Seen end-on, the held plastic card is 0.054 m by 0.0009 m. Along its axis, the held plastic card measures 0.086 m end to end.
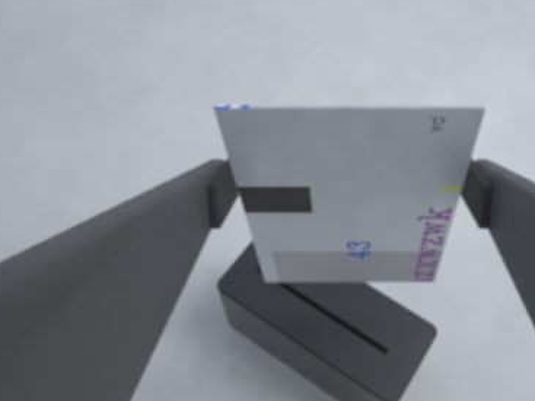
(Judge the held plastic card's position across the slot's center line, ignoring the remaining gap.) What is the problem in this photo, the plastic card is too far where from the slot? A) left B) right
B

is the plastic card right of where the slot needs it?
yes

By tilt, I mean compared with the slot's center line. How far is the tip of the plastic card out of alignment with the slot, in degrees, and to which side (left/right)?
3 degrees, right

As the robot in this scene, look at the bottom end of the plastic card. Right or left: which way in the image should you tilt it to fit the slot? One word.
left

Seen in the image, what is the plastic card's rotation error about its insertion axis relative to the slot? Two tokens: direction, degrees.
anticlockwise 33

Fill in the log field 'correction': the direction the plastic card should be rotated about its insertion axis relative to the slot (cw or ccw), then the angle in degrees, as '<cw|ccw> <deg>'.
cw 33

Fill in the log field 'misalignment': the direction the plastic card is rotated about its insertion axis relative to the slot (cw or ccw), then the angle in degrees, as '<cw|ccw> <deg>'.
ccw 33

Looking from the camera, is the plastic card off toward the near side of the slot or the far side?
Far side
